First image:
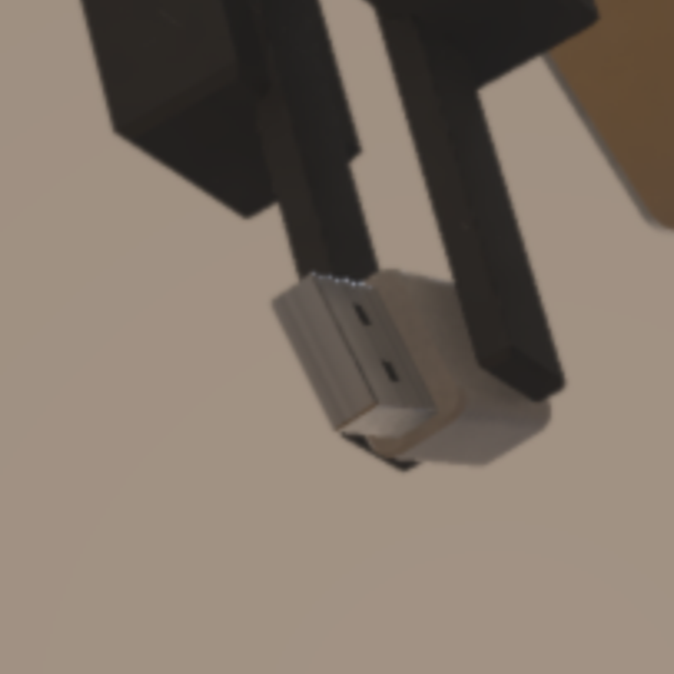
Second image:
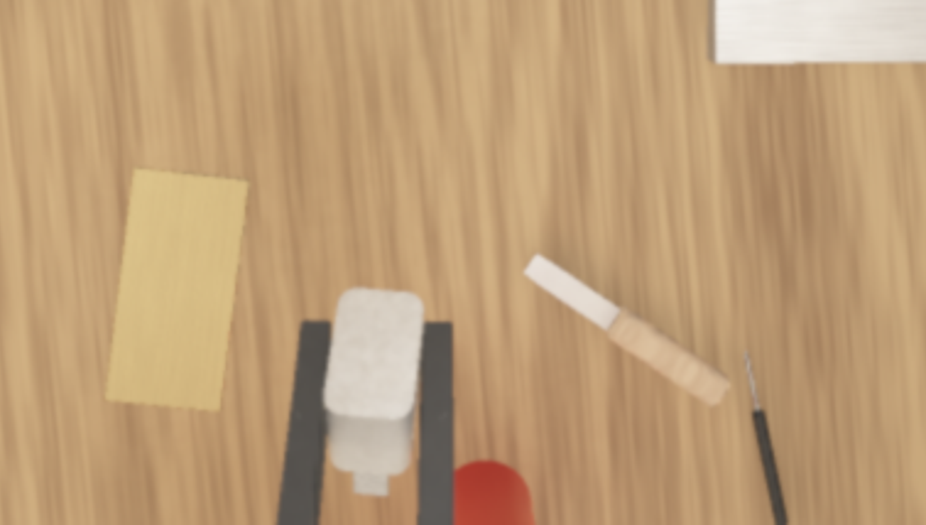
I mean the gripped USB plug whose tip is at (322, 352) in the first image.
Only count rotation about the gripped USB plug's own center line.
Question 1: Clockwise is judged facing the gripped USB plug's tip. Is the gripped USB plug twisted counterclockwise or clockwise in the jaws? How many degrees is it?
Counterclockwise, 5°
